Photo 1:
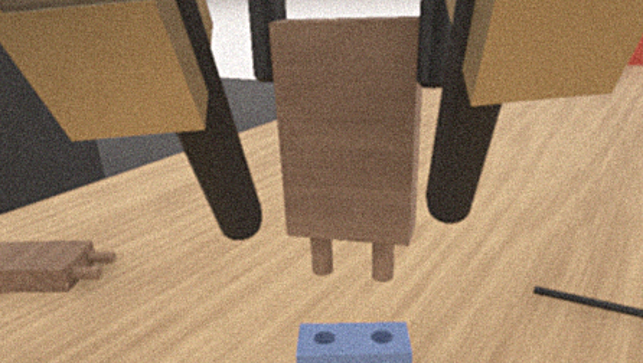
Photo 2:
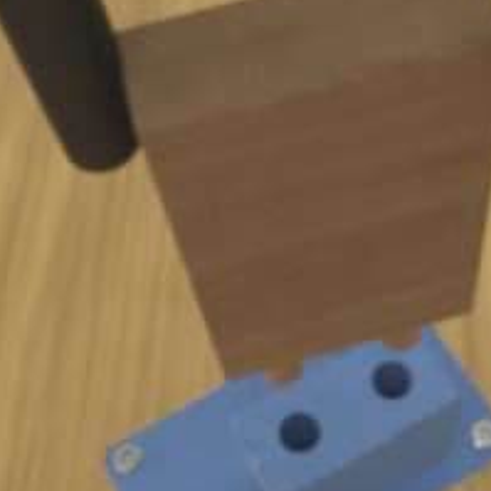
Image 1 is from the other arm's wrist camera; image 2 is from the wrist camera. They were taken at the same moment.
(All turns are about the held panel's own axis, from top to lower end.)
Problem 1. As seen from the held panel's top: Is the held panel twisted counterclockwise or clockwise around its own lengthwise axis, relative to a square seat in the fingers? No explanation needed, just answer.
Counterclockwise

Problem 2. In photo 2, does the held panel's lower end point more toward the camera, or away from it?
Away

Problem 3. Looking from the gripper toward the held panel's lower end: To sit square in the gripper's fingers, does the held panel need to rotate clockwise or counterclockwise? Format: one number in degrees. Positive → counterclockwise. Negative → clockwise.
-12
